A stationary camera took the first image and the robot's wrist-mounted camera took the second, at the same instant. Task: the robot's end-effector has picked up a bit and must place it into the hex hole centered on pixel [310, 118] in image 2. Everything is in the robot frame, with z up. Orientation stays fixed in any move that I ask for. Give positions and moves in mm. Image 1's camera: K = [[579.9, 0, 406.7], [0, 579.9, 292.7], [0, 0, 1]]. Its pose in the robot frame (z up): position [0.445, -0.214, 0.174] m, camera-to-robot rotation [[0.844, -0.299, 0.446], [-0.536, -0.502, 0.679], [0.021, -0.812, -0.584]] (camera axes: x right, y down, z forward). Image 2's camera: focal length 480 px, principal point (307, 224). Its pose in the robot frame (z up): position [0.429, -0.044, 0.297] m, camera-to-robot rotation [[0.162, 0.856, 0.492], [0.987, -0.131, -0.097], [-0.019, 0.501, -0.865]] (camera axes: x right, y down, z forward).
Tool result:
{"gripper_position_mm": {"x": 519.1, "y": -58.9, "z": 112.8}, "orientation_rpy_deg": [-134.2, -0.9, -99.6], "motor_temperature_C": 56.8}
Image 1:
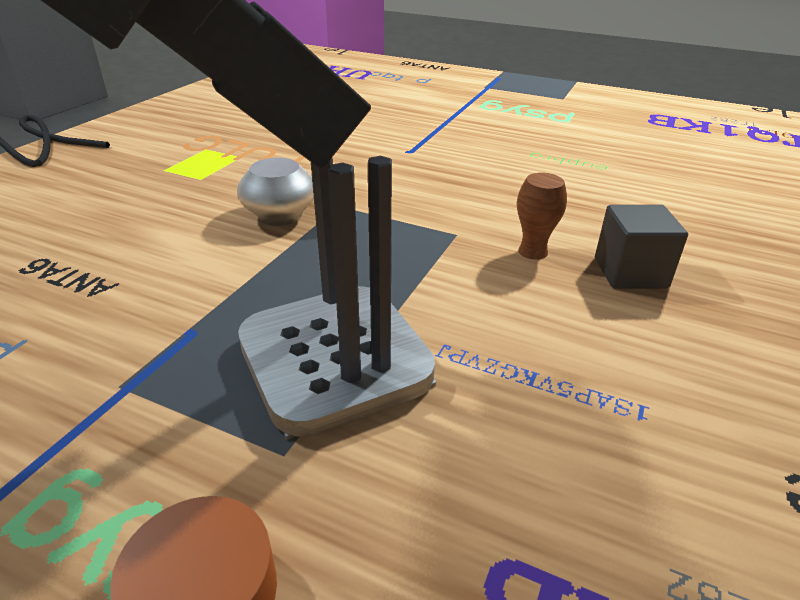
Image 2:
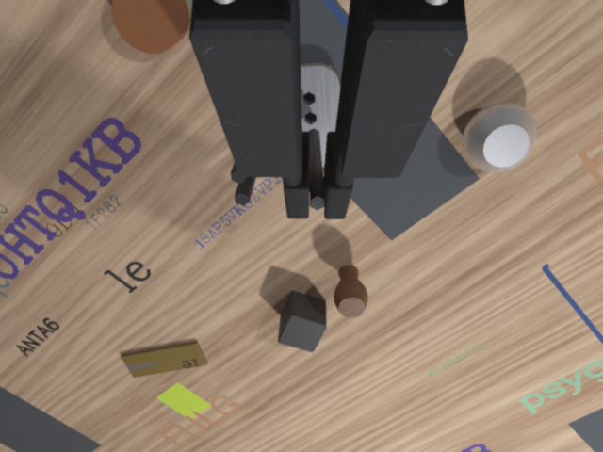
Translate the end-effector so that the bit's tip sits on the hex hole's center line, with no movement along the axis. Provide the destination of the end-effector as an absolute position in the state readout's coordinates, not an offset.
{"x": 512.9, "y": -59.6, "z": 112.8}
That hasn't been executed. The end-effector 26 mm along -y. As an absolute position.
{"x": 519.1, "y": -84.9, "z": 112.8}
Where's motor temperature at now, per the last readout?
56.8 C
